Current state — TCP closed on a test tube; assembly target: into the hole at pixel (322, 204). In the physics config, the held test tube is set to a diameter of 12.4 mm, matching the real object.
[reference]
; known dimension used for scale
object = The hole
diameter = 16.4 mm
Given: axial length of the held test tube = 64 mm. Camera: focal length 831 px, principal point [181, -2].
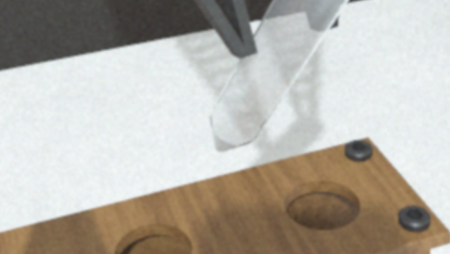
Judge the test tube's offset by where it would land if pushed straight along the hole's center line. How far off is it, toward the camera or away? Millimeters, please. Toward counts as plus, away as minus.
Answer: -21.3 mm
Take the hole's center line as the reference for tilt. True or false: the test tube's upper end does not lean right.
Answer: false
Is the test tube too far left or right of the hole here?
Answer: left
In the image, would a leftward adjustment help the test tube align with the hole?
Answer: No
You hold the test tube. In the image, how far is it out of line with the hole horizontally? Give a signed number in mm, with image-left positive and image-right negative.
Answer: +22.6 mm
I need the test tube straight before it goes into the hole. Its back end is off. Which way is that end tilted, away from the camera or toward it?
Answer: Toward the camera.
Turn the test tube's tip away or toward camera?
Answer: toward
